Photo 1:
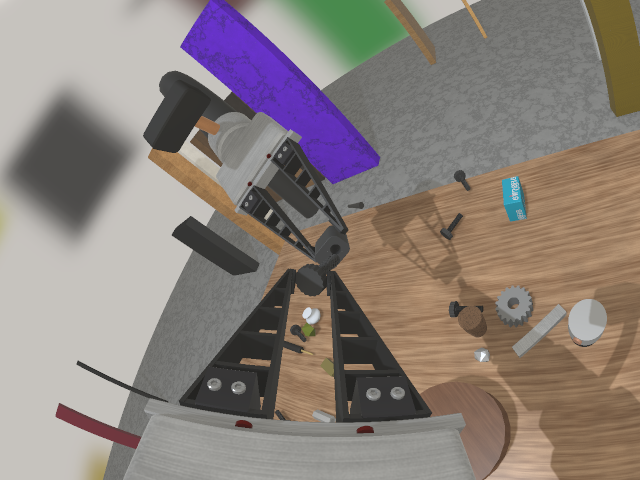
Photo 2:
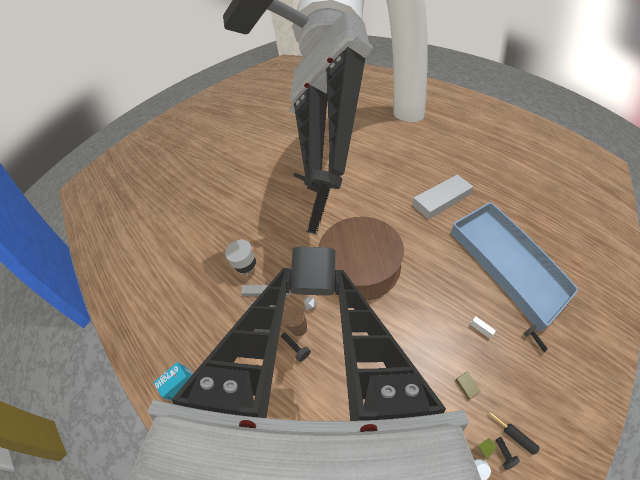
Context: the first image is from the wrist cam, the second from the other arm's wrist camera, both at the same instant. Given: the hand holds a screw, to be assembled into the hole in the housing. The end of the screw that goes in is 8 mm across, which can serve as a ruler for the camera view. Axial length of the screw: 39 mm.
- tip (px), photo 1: [334, 258]
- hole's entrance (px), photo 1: [335, 249]
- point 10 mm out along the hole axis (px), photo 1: [336, 255]
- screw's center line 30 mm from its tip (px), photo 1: [315, 276]
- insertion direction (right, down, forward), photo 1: [0.00, -0.36, 0.93]
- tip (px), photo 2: [311, 233]
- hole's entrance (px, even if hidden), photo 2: [307, 252]
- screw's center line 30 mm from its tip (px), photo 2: [324, 188]
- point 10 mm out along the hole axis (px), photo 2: [308, 237]
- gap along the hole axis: 12.8 mm
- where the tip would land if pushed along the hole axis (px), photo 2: [310, 252]
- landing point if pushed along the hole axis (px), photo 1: [333, 251]
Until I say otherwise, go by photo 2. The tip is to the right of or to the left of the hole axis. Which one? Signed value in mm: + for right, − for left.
2.1
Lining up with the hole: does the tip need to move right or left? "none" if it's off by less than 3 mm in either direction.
none
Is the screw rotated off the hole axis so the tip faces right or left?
left
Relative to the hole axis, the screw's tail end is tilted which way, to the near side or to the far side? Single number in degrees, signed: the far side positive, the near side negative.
-22
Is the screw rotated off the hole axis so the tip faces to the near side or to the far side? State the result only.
far side
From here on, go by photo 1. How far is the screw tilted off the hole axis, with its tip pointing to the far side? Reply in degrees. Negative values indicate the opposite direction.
6
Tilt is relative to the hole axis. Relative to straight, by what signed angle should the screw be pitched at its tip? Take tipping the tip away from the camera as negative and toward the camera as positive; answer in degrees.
+6°
